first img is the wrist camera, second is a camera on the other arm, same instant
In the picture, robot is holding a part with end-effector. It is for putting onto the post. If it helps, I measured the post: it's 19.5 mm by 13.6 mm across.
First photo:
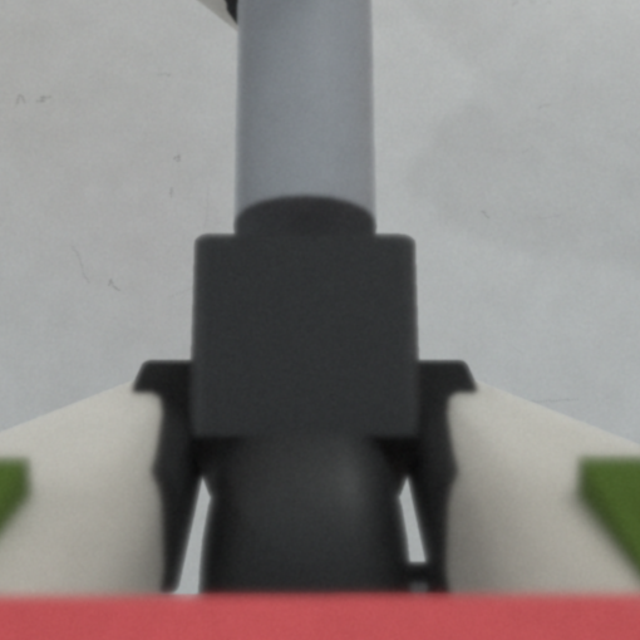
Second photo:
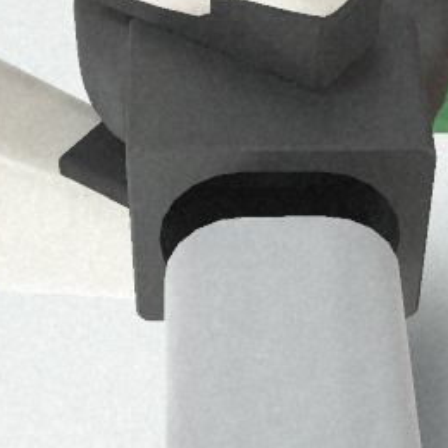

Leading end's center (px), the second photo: (280,240)

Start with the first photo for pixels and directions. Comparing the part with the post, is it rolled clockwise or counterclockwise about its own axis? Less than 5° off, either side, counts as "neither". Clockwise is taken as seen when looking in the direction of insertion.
neither
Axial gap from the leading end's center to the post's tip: 5.0 mm
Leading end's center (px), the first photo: (305,287)
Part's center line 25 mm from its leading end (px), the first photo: (305,545)
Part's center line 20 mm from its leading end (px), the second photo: (271,93)
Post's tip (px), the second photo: (282,280)
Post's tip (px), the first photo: (305,239)
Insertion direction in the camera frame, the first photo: [-0.01, -0.95, 0.30]
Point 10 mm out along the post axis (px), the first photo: (305,336)

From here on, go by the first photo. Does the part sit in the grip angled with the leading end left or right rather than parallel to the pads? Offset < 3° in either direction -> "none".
none
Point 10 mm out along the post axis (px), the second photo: (277,200)
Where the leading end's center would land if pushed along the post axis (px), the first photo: (305,239)
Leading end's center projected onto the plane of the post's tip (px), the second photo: (282,280)

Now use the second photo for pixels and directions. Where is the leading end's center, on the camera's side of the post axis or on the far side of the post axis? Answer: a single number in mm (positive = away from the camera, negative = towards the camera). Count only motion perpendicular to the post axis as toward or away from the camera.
0.0
